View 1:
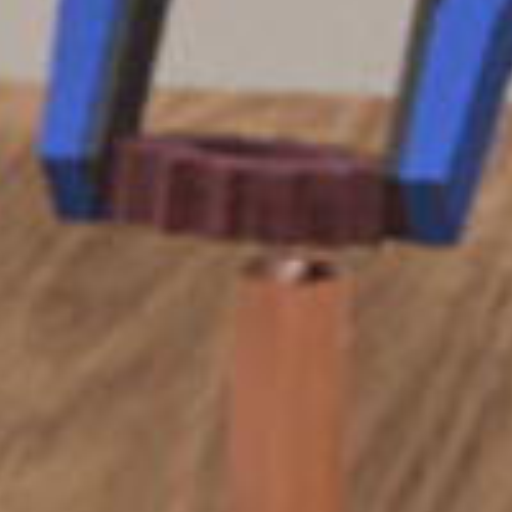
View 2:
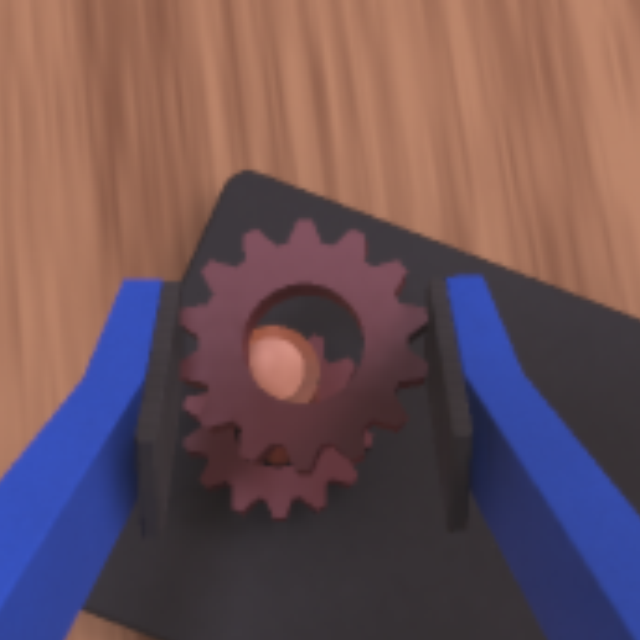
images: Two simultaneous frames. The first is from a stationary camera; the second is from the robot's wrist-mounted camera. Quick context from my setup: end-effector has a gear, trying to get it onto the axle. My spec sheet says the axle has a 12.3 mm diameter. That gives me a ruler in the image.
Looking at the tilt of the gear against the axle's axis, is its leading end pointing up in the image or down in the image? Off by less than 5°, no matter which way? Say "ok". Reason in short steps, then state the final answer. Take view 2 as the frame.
Leading end at [307, 352]
10 mm back along its center line: [302, 340]
If it were straight, that would be at [307, 337]
The difference has a component of 3.6 px down in the image
At about 8.15 px/mm, that's 3.6 / 8.15 = 0.4 mm
Its tail end leans asin(0.4 / 10) = 2° that way, so its leading end points up in the image
Final answer: ok
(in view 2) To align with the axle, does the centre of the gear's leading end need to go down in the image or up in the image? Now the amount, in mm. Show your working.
Leading end at [307, 352], axle at [271, 369]
Gap along the axis ≈ 3.1 mm
Pushed straight on, it lands at [307, 356]
Its miss has a component of 13.4 px up in the image
Scale that way ≈ 7.65 px/mm
Offset = 13.4 / 7.65 = 1.8 mm
Final answer: down, 1.8 mm
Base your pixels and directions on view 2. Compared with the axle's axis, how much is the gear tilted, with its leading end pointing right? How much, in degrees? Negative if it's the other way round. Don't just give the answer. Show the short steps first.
Leading end at [307, 352]
10 mm back along its center line: [302, 340]
If it were straight, that would be at [307, 337]
The difference has a component of 4.4 px left
At about 8.35 px/mm, that's 4.4 / 8.35 = 0.5 mm
Its tail end leans asin(0.5 / 10) = 3° that way, so its leading end points right
Final answer: +3
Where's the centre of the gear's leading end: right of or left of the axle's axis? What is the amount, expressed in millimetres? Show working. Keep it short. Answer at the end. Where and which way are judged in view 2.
Leading end at [307, 352], axle at [271, 369]
Gap along the axis ≈ 3.1 mm
Pushed straight on, it lands at [307, 356]
Its miss has a component of 34.9 px right
Scale that way ≈ 7.81 px/mm
Offset = 34.9 / 7.81 = 4.5 mm
Final answer: right, 4.5 mm
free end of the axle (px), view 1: [293, 255]
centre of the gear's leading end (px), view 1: [249, 226]
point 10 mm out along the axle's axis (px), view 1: [296, 165]
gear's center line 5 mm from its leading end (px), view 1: [254, 181]
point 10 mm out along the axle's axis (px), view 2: [269, 355]
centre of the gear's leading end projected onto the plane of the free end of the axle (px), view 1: [248, 254]
